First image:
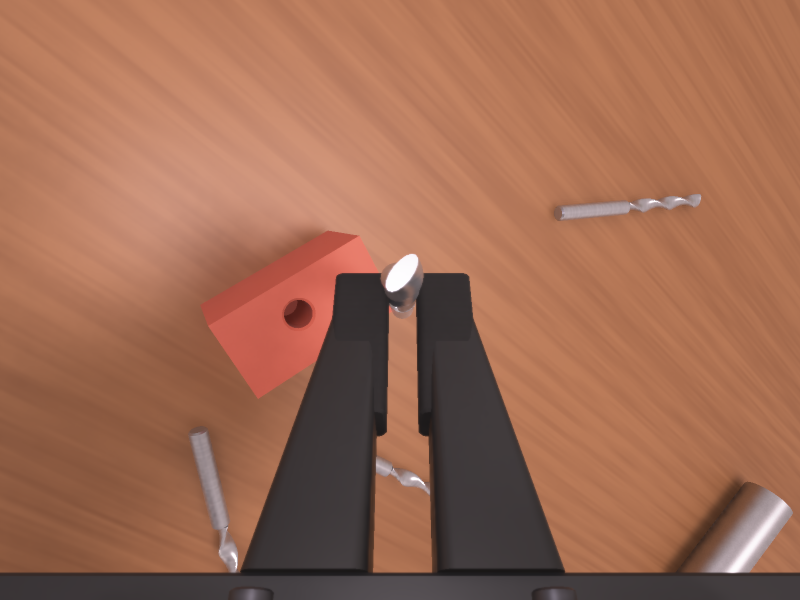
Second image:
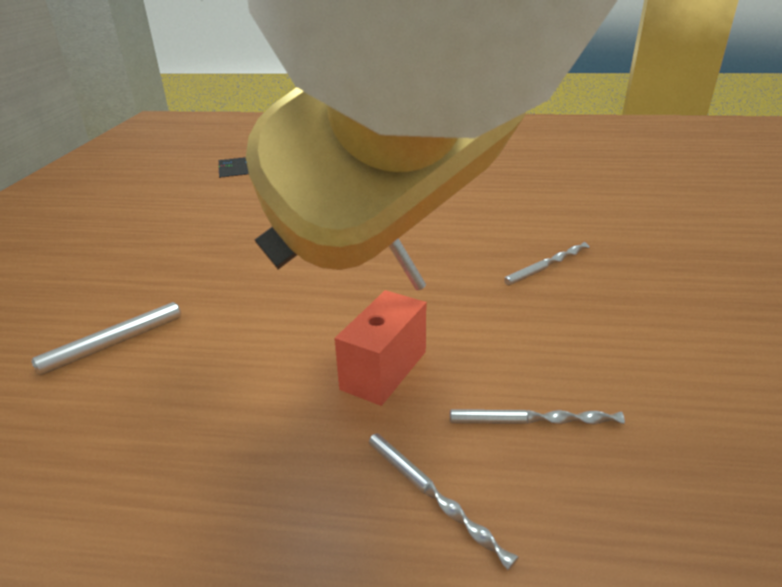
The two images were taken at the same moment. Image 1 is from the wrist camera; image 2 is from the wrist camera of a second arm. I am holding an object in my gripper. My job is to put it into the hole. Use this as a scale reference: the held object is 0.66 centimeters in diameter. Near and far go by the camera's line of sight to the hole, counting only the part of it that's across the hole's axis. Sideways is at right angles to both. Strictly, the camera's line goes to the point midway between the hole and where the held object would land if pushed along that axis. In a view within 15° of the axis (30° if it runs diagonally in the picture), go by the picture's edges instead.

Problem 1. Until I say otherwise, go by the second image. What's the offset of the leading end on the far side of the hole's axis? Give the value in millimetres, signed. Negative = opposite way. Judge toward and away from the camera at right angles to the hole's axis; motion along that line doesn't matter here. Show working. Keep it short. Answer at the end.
The second image: leading end at (421, 287), hole at (376, 320)
The first image: leading end at (402, 307), hole at (299, 314)
Let g be the gap along the axis, d the offset away from the second image's camera, and s the offset to the right in the second image
s ≈ 24.0 mm
In the second image it looks 16.7 mm out along the axis: 0.82 g + 0.58 d - 0.03 s = 16.7
In the first image it looks -21.0 mm across the axis (down is positive): -0.98 d - 0.18 s = -21.0
Solving: g = 9.2 mm, d = 17.0 mm
Answer: 17.0
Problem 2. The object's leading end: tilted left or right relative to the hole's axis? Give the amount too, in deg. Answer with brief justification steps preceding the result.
Leading end at (421, 287)
20 mm back along its center line: (403, 258)
If it were straight, that would be at (421, 254)
The difference has a component of 17.7 px left
At about 1.91 px/mm, that's 17.7 / 1.91 = 9.3 mm
Its back end leans asin(9.3 / 20) = 28° that way, so its leading end points right
Answer: 28° right
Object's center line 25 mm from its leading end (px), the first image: (402, 302)
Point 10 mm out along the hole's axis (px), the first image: (307, 321)
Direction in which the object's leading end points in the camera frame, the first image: [0.00, 0.06, 1.00]
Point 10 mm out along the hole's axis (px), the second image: (375, 304)
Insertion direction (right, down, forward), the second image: [0.02, 0.84, 0.54]
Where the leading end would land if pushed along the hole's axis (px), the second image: (421, 301)
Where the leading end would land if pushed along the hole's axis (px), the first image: (390, 302)
